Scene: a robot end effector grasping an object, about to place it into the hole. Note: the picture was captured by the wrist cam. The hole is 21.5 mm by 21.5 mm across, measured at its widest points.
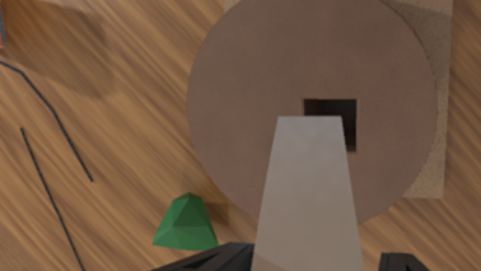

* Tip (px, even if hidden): (309, 145)
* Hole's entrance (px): (329, 125)
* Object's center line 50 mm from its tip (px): (308, 214)
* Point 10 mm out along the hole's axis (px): (325, 130)
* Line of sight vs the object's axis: 21 degrees

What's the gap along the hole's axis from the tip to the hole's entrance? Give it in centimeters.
Hard to tell from nearly end-on: about 2 to 4.3 cm. A side view would settle it.
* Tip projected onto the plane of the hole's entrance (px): (325, 125)
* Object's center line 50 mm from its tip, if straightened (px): (274, 191)

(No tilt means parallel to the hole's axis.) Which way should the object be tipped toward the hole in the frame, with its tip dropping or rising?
dropping

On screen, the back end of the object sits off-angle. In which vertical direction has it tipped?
Down

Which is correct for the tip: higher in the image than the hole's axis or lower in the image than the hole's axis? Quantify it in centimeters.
0.0 cm

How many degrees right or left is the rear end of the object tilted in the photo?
10° right.

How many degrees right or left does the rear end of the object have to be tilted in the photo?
10° left.
